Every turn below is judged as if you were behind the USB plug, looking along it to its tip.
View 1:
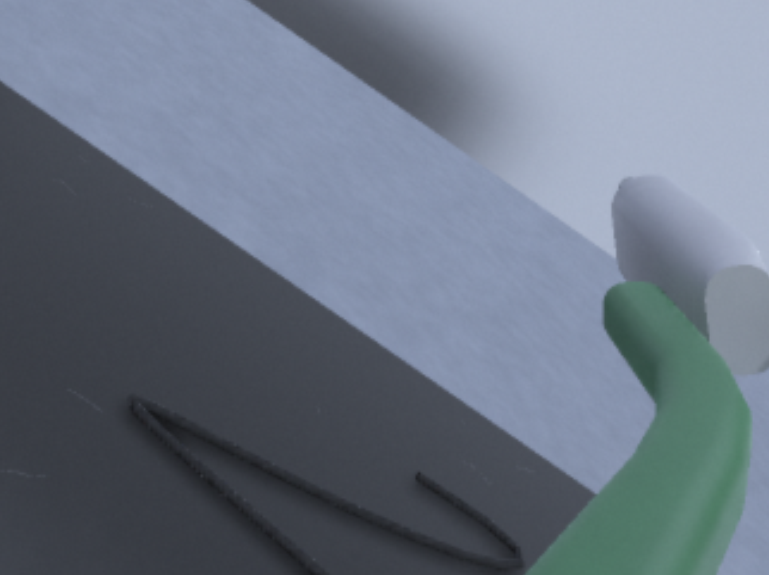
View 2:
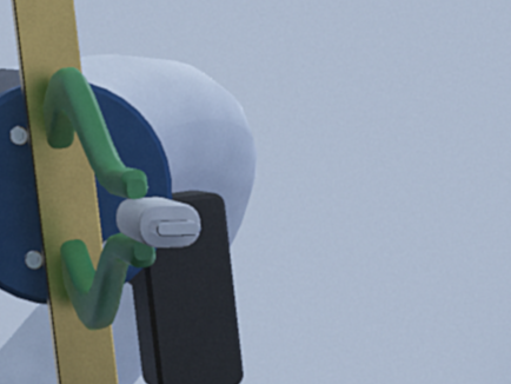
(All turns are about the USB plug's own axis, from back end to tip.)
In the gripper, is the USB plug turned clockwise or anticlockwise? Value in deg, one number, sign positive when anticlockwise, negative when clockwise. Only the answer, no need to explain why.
+6.4
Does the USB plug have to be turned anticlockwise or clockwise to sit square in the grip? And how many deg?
clockwise, 6.4°
